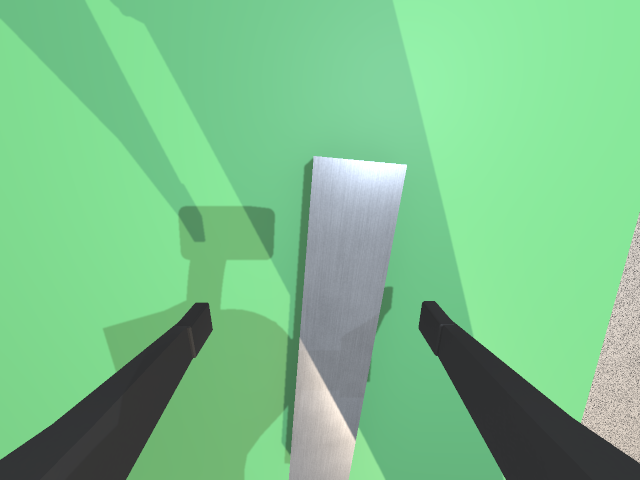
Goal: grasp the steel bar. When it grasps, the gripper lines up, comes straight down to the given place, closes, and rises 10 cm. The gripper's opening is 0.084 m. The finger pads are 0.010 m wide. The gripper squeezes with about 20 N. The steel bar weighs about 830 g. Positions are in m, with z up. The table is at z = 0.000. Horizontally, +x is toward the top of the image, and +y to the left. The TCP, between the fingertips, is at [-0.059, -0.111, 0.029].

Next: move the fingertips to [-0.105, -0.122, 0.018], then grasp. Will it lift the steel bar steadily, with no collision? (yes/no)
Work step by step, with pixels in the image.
Open fingertips: [255, 381] and [421, 379]
Their height above the table: 0.018 m
Way in: clear.
Between the pads: nothing. They close 0.003 m short of it.
Answer: no

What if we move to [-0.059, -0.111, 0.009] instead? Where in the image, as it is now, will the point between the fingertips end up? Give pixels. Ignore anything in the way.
[316, 291]
